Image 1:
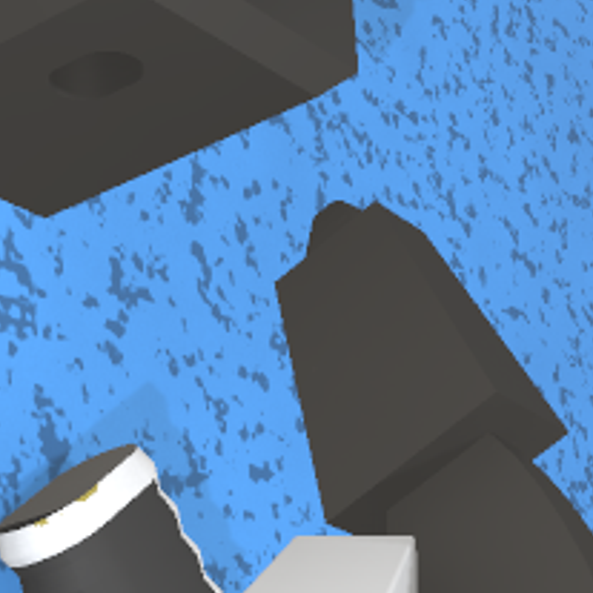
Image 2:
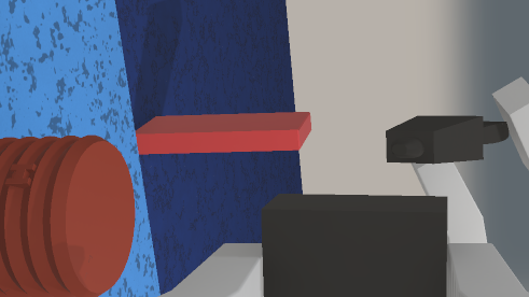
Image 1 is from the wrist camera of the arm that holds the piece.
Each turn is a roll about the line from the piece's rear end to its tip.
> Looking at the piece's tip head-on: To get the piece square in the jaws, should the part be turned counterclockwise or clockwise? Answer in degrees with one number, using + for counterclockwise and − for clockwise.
32
